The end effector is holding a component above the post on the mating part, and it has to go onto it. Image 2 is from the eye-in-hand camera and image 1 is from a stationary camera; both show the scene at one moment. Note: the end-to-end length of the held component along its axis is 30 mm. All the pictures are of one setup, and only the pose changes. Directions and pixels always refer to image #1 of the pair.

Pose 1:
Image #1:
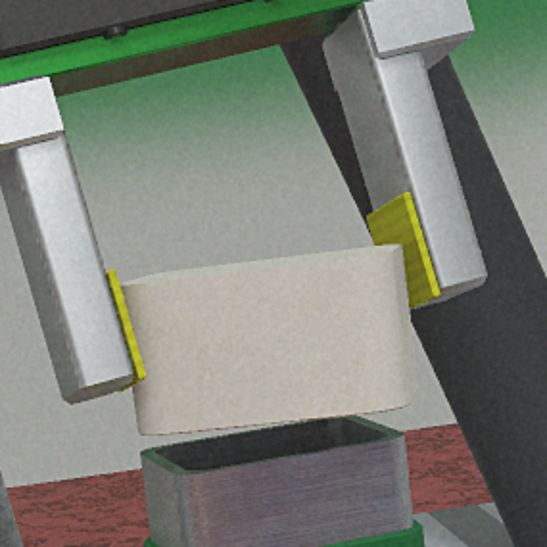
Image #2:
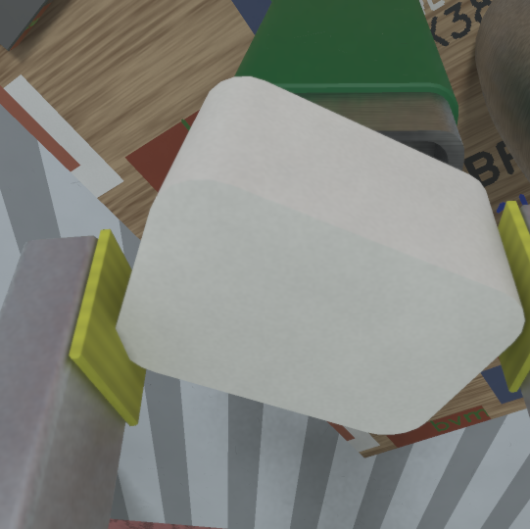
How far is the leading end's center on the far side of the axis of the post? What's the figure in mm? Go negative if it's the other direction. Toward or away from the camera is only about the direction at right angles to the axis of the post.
-3
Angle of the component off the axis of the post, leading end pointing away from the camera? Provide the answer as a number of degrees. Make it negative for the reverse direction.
-3
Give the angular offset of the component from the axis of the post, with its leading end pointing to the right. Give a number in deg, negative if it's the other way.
1
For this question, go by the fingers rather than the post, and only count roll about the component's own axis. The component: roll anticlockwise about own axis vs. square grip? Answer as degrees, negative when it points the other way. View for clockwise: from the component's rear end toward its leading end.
-27
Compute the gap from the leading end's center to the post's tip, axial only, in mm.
7 mm

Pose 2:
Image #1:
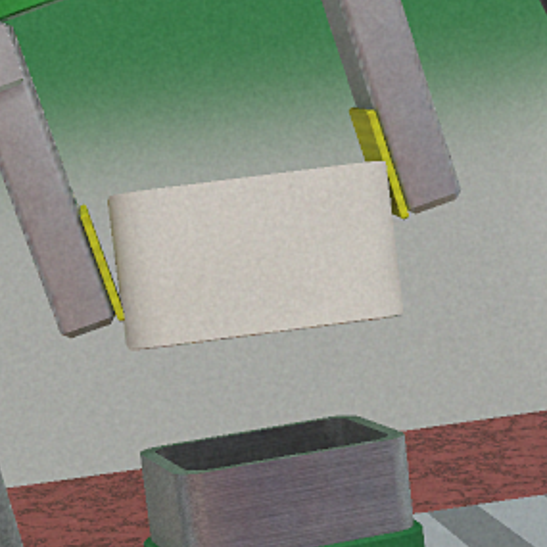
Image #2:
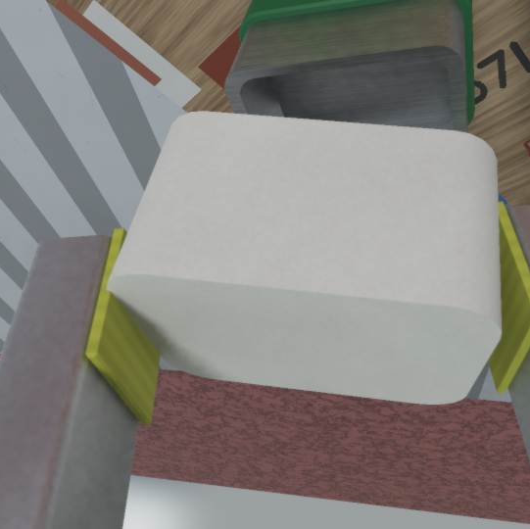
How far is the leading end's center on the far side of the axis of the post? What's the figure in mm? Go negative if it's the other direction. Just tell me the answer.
-3
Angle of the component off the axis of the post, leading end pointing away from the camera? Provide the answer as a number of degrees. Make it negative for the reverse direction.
-5
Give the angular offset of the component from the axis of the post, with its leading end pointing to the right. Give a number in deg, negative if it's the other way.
0
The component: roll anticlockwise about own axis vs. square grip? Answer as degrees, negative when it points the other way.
1
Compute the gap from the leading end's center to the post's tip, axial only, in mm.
24 mm

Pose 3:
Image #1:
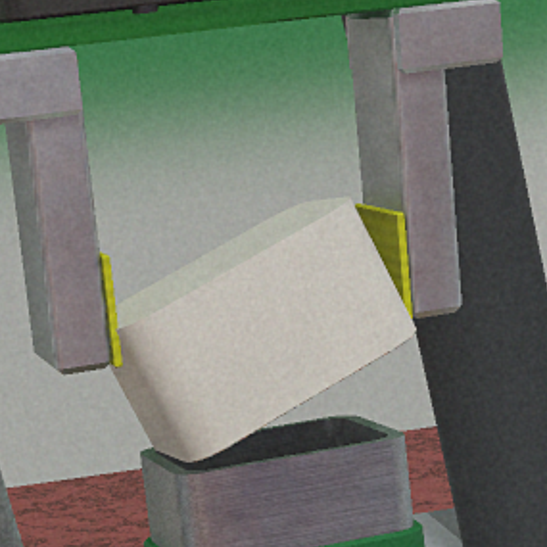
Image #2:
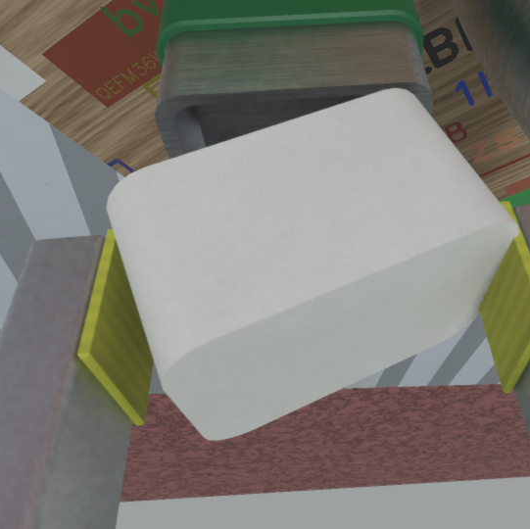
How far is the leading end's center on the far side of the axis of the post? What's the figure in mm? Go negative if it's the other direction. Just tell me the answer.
2
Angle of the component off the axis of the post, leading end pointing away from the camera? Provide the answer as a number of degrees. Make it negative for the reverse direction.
3
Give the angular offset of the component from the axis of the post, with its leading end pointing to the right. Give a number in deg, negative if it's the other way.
21
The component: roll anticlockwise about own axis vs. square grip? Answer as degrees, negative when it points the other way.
-1
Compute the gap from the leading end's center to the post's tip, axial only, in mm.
10 mm
